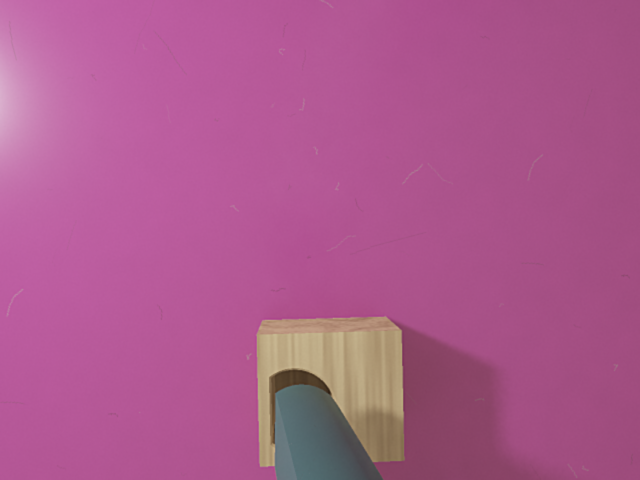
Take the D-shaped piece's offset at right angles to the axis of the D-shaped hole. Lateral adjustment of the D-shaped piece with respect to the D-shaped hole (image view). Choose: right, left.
Left
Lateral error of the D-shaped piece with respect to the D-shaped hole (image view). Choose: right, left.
Right
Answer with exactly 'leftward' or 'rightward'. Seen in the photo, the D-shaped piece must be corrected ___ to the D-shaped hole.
leftward
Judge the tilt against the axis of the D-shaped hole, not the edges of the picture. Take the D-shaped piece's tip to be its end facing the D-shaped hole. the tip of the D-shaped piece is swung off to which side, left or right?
left
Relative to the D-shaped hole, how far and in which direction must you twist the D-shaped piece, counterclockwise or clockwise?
Twist it 2° counterclockwise.
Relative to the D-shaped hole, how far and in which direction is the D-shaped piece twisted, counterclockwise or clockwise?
It's twisted 2° clockwise.
